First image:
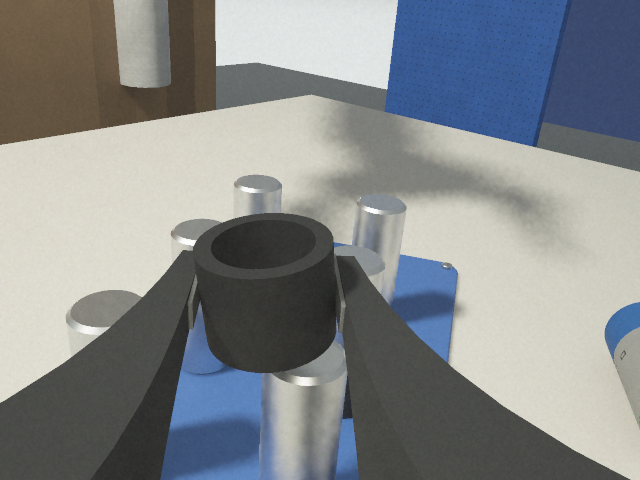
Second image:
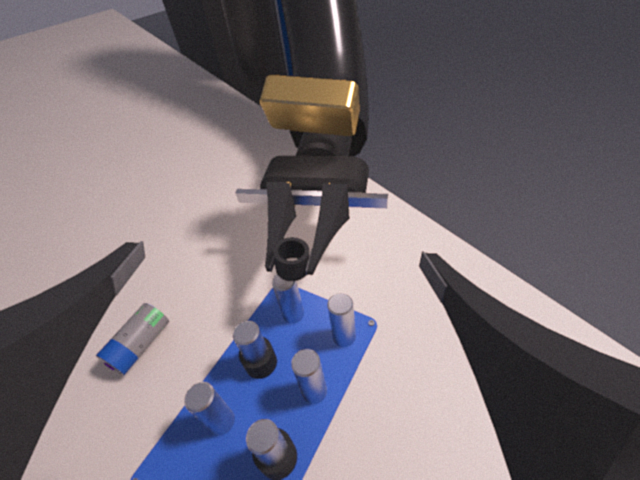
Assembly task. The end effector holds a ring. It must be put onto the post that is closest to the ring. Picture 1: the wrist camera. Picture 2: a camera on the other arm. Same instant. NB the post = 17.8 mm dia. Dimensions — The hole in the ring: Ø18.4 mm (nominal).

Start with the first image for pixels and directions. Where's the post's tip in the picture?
(306, 352)

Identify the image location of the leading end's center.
(272, 331)

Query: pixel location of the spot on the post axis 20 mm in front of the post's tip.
(312, 267)

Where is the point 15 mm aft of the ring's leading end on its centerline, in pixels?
(265, 262)

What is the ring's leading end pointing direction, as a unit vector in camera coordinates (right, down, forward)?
[0.04, 0.88, 0.46]

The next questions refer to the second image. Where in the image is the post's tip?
(283, 280)

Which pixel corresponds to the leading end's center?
(292, 268)

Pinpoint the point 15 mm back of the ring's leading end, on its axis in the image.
(291, 254)

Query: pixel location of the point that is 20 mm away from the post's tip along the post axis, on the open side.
(278, 262)

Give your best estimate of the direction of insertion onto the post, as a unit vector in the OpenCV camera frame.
[0.11, 0.68, 0.73]

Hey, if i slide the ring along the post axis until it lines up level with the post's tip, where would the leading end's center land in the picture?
(294, 275)

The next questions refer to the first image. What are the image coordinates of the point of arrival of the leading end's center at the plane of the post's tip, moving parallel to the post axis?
(270, 367)

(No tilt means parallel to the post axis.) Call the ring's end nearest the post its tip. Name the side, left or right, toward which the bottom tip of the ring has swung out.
right

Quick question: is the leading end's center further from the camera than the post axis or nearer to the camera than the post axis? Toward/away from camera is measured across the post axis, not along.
Nearer

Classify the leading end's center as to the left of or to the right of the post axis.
Left

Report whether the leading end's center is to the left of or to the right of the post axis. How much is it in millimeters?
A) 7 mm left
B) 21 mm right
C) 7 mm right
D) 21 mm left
A

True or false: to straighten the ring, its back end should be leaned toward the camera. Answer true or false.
false

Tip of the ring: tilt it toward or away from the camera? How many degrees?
Toward, 2.2°
